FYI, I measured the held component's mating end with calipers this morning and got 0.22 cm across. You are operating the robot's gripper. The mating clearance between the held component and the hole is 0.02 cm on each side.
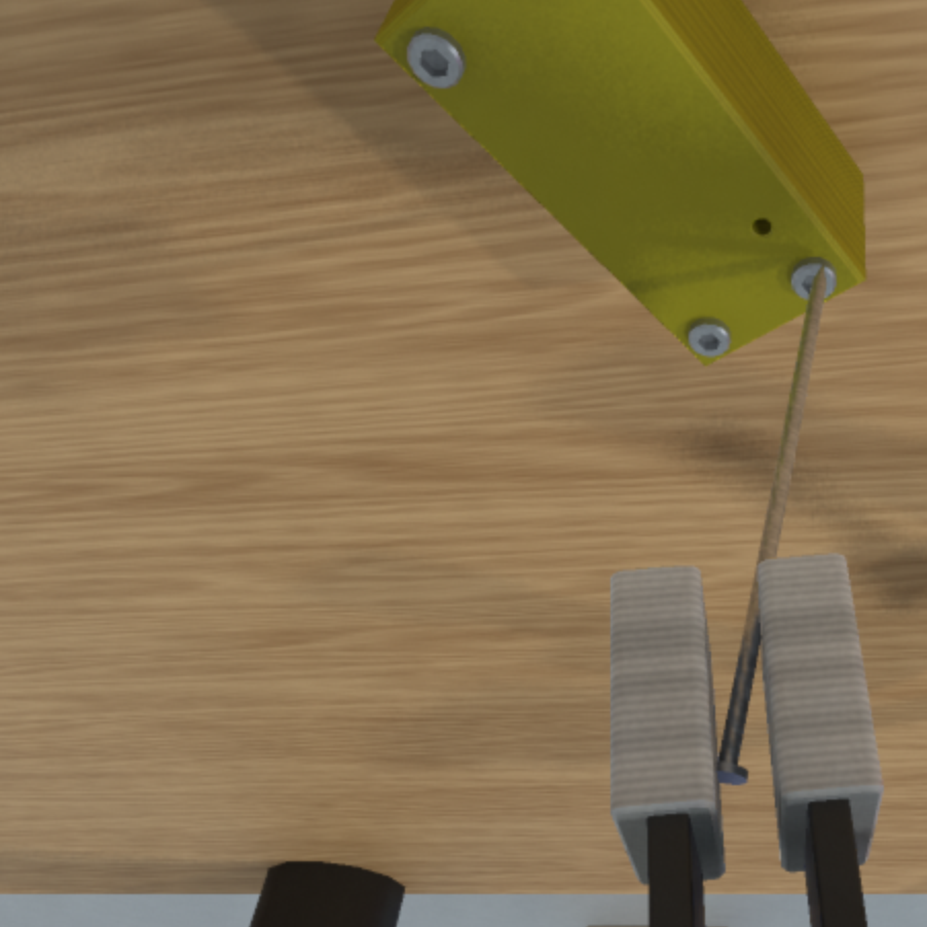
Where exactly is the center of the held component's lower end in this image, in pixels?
(822, 266)

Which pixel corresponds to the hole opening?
(761, 228)

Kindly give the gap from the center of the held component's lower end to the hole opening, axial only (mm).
2.6 mm

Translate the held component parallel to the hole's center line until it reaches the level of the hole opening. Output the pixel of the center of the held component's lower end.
(822, 254)

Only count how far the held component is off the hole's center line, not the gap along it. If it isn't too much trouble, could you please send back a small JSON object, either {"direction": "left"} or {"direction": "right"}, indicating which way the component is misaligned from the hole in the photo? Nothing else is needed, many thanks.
{"direction": "right"}

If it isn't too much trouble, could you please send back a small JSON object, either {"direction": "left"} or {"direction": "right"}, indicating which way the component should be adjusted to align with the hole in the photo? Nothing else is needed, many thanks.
{"direction": "left"}

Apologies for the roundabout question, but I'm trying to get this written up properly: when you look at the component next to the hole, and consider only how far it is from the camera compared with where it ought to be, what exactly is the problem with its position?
It's too far from the camera

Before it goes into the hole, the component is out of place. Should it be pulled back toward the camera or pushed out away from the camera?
Pulled back

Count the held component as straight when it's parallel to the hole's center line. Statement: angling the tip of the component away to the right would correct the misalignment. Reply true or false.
false

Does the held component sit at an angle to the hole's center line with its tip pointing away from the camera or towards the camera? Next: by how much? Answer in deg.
towards, 7°

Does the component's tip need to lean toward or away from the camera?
It needs to lean away from the camera.
